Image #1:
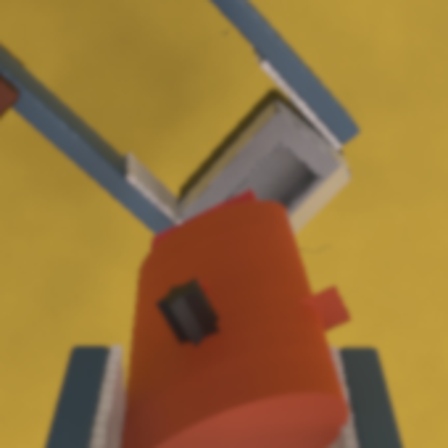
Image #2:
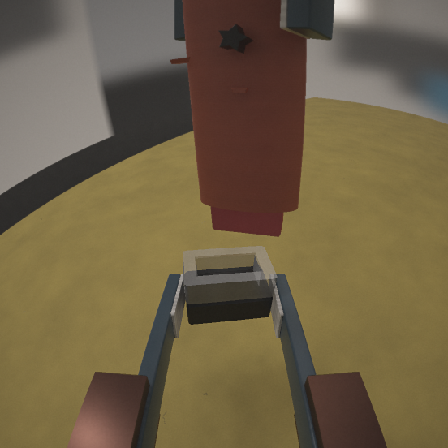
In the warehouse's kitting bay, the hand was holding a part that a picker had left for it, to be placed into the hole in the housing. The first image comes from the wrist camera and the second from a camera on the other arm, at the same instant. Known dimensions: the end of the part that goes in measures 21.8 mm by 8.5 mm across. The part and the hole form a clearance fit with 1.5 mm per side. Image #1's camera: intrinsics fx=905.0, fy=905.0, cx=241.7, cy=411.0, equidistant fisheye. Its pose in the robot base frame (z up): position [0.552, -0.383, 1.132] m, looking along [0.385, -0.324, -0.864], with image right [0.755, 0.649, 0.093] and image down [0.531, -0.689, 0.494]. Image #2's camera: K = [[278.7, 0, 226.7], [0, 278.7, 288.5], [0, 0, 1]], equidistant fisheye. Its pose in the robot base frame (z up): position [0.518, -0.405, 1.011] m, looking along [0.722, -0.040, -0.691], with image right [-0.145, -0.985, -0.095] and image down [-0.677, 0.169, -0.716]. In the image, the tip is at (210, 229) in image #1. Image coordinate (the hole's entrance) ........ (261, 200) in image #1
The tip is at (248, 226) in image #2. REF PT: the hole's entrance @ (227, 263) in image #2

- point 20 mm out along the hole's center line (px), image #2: (229, 219)
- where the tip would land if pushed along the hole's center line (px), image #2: (244, 279)
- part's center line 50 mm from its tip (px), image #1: (220, 347)
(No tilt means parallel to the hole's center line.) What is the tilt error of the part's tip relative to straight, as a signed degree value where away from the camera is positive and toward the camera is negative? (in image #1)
+3°
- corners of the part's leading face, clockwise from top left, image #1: (154, 235), (249, 189), (267, 223), (173, 268)
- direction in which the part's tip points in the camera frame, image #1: [-0.06, -0.52, 0.85]
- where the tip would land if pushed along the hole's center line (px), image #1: (212, 188)
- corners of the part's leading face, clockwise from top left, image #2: (221, 218), (281, 224), (278, 236), (214, 230)
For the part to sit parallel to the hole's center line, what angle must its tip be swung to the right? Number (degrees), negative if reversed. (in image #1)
3
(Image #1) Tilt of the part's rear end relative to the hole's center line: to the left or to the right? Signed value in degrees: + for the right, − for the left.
3
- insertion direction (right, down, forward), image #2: [-0.02, 0.73, 0.68]
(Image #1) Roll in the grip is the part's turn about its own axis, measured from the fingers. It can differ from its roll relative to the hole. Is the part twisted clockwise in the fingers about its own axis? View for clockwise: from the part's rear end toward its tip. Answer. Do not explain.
no
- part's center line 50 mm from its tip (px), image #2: (245, 66)
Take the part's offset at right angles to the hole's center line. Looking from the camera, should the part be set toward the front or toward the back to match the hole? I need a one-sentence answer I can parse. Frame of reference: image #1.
It should be set toward the back.
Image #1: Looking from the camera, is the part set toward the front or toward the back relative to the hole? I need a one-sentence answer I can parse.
It is set toward the front.
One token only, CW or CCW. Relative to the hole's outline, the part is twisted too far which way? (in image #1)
CW
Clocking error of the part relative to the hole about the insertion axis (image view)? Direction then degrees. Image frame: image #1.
CW 23 deg
